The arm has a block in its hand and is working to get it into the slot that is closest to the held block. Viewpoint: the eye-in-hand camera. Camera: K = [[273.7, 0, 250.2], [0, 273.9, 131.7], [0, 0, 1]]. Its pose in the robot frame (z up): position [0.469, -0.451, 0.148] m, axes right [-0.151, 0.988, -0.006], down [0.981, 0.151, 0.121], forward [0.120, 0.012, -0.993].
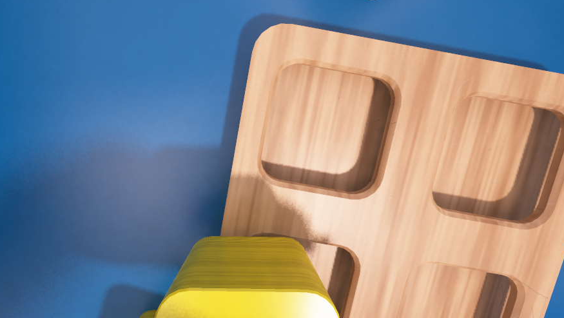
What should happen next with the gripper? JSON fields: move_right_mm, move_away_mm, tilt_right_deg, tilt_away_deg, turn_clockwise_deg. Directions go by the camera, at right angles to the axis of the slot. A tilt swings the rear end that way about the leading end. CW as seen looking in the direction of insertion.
{"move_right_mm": 21.7, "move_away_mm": 7.4, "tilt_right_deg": -1, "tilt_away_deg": 10, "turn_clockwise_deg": 9}
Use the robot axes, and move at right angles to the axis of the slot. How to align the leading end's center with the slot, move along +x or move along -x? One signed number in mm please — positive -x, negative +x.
-1.8
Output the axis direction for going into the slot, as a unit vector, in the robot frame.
[0.00, 0.00, -1.00]
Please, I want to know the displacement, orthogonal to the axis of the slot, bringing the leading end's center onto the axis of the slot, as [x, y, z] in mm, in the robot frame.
[1.8, 22.9, 0.0]
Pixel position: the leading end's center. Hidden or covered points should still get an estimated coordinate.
(247, 296)
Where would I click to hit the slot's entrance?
(293, 295)
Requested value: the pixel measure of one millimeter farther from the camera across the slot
1.9
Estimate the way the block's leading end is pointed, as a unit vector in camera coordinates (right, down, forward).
[0.00, 0.05, 1.00]
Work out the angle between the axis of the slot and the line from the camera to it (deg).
38
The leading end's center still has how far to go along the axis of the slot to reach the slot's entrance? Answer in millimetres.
7.8 mm
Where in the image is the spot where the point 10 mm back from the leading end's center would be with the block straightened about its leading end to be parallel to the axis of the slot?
(247, 313)
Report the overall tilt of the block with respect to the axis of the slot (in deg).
10
